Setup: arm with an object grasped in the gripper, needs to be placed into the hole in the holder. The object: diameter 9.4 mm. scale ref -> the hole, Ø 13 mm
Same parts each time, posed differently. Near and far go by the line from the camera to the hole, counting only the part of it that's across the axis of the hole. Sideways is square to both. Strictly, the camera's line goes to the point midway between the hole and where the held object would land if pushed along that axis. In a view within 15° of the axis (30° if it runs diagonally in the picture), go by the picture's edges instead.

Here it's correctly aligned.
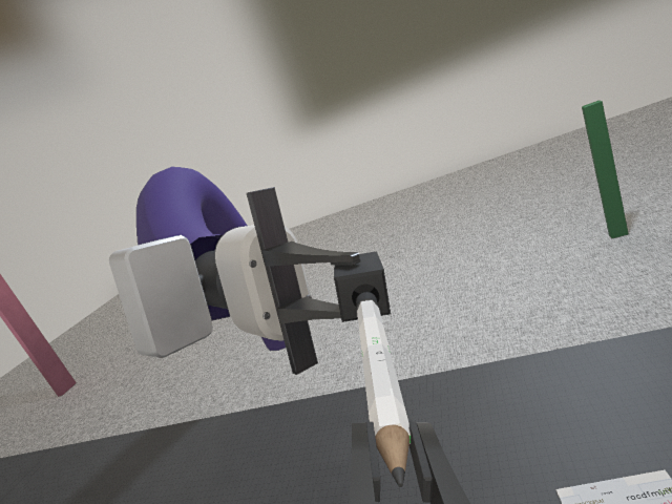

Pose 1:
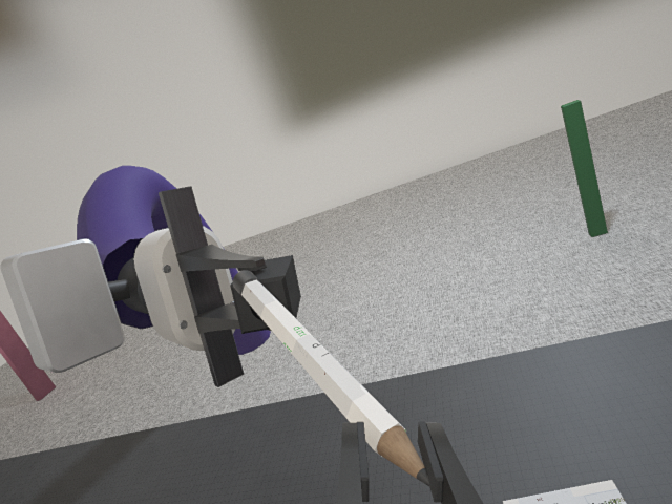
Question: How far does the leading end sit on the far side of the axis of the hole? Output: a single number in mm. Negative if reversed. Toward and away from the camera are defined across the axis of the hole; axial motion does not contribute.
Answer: -7
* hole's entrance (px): [265, 306]

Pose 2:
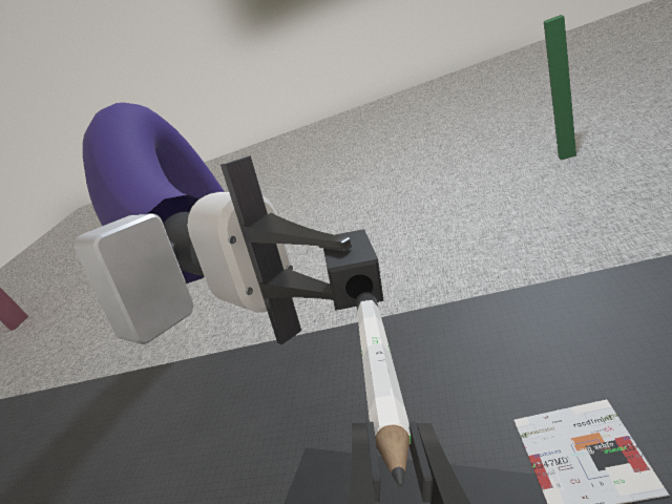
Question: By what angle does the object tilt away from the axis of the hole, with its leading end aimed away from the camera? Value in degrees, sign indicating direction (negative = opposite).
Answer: 12
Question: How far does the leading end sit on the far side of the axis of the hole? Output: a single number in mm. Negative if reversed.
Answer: 5
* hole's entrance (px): [359, 287]

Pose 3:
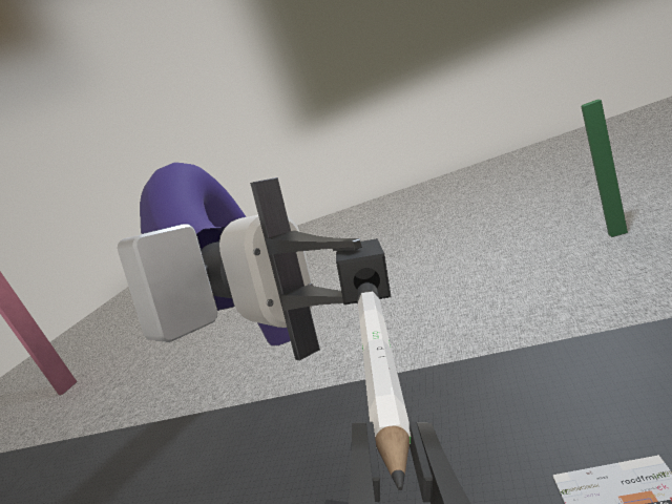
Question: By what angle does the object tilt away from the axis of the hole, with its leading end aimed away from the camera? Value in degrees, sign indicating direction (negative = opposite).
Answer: -3
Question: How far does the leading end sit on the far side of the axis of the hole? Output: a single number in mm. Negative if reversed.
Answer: 1
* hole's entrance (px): [366, 280]

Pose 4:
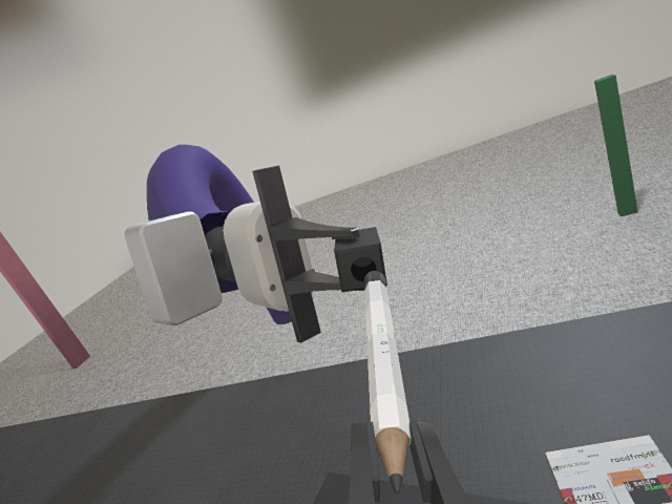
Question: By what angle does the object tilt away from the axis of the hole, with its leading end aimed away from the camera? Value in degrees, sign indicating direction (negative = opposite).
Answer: -3
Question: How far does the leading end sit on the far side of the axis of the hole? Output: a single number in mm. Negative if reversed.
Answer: -2
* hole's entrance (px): [363, 269]

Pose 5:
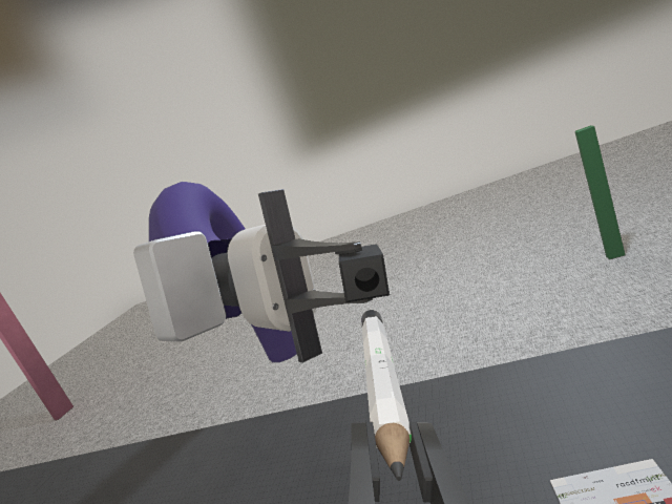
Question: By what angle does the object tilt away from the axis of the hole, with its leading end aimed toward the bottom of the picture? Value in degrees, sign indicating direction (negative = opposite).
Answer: 2
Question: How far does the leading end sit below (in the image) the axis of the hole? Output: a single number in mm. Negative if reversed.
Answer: 12
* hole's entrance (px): [367, 279]

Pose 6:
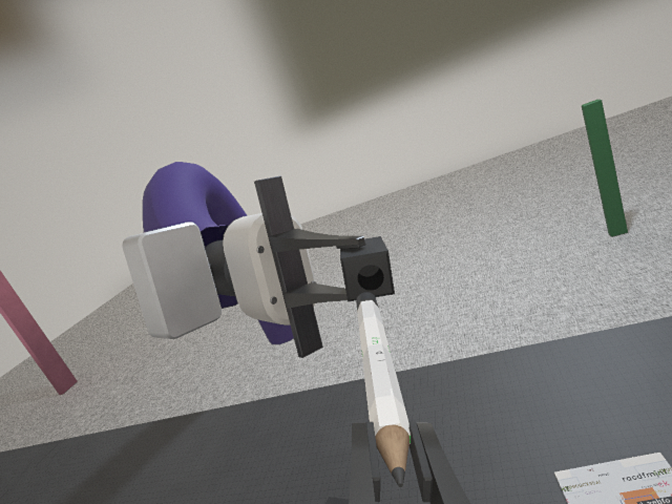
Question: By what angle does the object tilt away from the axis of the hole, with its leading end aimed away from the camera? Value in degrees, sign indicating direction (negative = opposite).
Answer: 0
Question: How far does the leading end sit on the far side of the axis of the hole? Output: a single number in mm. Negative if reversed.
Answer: 6
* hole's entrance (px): [370, 277]
